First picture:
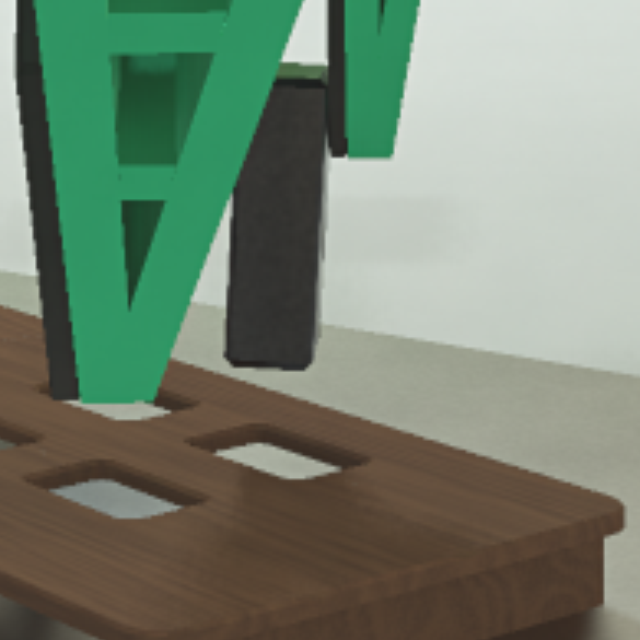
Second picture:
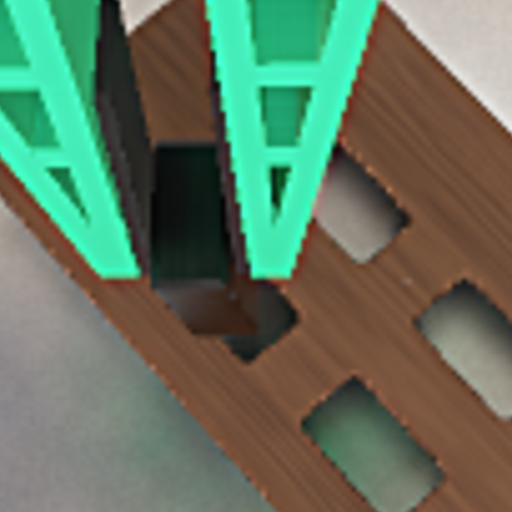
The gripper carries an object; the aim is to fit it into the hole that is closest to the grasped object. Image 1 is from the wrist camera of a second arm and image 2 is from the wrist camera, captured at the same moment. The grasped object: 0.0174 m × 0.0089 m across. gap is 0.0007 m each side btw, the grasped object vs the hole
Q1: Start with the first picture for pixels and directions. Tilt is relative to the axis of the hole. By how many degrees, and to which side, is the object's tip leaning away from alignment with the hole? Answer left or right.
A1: 4 degrees, left
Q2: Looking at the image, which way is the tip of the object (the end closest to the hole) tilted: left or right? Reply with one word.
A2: left
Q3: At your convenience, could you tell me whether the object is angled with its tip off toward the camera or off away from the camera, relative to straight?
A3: Toward
